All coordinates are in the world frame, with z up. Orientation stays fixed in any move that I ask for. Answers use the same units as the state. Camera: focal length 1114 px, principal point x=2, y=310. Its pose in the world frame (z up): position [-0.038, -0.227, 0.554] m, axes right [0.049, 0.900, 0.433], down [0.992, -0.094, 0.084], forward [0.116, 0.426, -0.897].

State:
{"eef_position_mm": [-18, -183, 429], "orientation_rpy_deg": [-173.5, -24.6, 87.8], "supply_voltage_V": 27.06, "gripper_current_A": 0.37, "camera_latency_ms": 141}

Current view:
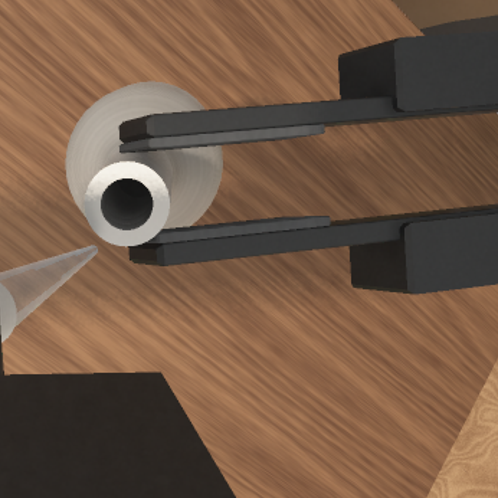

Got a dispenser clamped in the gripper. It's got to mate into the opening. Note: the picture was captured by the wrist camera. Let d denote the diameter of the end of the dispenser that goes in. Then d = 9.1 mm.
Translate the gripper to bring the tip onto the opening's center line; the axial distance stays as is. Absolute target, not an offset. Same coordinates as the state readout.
[-25, -178, 433]
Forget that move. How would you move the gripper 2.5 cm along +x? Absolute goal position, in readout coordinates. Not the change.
[7, -183, 429]
